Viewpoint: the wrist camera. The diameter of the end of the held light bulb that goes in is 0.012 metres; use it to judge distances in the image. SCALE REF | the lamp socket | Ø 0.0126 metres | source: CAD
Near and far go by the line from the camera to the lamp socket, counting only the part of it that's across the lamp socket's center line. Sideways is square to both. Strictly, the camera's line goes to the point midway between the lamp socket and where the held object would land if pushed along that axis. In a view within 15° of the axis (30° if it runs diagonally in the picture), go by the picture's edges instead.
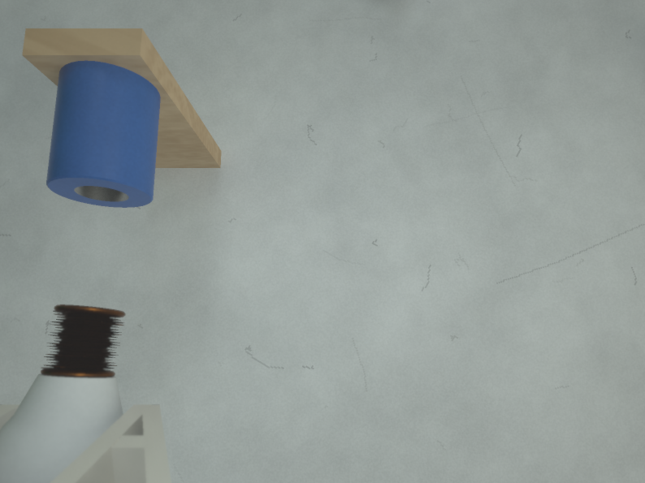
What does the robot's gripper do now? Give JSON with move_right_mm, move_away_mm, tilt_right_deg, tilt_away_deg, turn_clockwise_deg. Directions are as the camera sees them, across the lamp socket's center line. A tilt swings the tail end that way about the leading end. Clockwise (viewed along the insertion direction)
{"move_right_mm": 0.0, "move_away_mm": 32.7, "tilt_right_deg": 5, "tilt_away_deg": 1, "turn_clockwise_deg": 0}

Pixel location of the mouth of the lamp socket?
[102, 194]

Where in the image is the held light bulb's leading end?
[91, 308]

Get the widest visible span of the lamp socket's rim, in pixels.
55 px

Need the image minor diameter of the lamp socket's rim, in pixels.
14 px

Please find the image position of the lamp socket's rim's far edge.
[101, 200]

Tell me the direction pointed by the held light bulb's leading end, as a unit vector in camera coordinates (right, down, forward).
[0.06, -0.97, 0.22]

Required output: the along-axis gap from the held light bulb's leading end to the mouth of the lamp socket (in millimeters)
31.8 mm

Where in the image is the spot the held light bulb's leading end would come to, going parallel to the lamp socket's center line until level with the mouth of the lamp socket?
[106, 147]

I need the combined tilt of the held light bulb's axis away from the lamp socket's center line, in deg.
4.9°
